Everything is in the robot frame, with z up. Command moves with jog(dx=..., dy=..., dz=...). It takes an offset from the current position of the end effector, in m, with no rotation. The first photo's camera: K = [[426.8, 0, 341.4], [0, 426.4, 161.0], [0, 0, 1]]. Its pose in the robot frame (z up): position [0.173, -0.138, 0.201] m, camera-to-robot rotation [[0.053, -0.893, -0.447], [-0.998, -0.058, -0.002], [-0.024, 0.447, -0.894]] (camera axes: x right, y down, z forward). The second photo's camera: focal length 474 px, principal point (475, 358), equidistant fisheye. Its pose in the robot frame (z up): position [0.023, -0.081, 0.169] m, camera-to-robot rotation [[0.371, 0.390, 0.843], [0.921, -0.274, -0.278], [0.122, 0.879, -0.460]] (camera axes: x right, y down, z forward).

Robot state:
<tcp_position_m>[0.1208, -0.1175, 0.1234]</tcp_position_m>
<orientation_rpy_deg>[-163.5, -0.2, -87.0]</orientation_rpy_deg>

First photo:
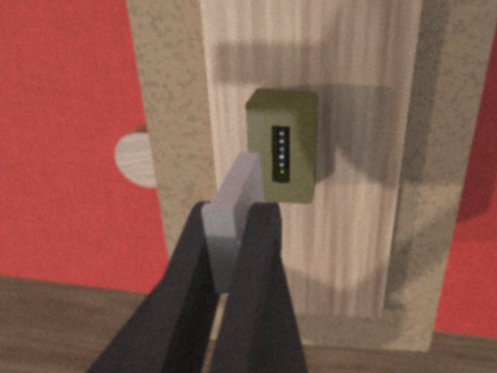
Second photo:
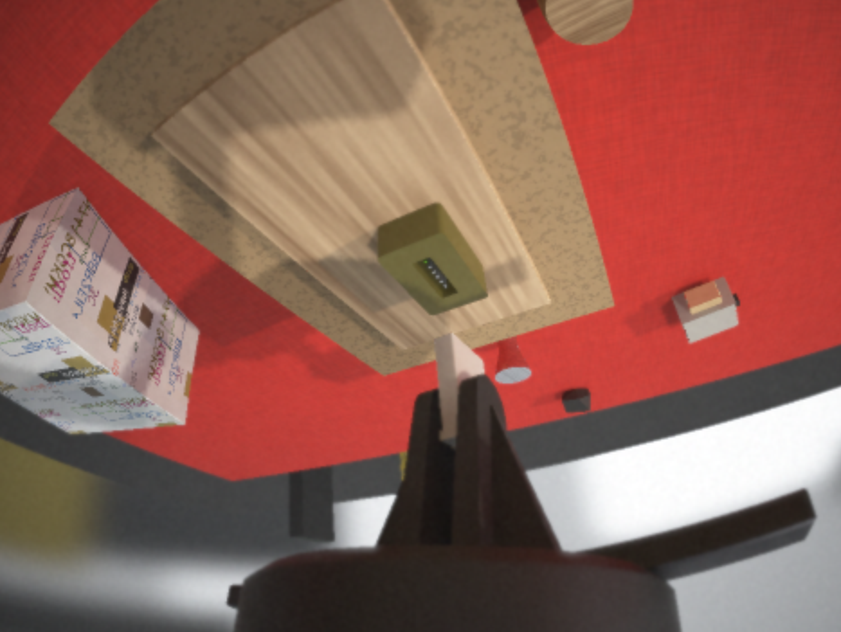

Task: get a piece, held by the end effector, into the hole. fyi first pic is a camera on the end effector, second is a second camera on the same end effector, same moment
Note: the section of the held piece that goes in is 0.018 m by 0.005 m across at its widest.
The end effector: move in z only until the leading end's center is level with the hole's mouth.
jog(dx=0.0000, dy=0.0000, dz=-0.0222)
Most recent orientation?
[-163.5, -0.2, -87.0]
